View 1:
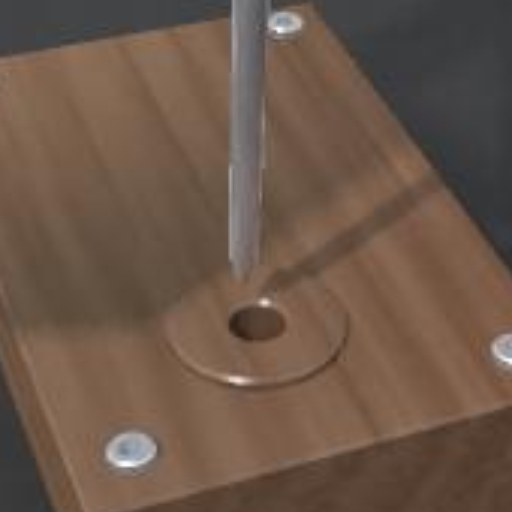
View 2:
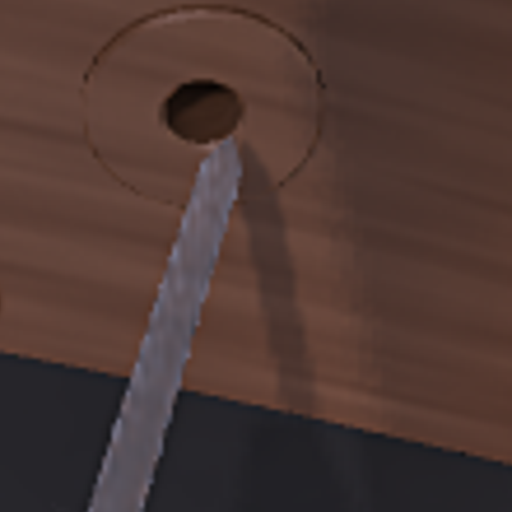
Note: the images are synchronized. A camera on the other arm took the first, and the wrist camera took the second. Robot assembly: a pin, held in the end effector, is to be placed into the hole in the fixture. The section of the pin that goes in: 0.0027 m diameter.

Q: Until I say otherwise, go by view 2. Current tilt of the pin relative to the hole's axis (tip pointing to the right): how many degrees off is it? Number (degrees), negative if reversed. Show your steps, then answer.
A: Tip at [231, 138]
30 mm back along its center line: [144, 415]
If it were straight, that would be at [249, 442]
The difference has a component of 103.3 px to the left
At about 17.98 px/mm, that's 103.3 / 17.98 = 5.7 mm
Its rear end leans asin(5.7 / 30) = 11° that way, so its tip points to the right
Answer: 11
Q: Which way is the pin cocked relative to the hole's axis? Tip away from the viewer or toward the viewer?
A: Away
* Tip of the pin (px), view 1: [242, 284]
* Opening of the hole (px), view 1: [257, 320]
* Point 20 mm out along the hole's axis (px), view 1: [246, 129]
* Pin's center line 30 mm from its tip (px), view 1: [250, 12]
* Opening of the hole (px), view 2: [203, 115]
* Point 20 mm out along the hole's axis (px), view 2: [211, 297]
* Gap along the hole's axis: 3.1 mm
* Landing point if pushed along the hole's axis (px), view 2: [229, 113]
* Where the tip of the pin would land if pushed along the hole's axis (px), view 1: [244, 311]
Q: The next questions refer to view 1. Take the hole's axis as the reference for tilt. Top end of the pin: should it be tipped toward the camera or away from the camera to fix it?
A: away
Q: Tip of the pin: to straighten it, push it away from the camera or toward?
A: Toward
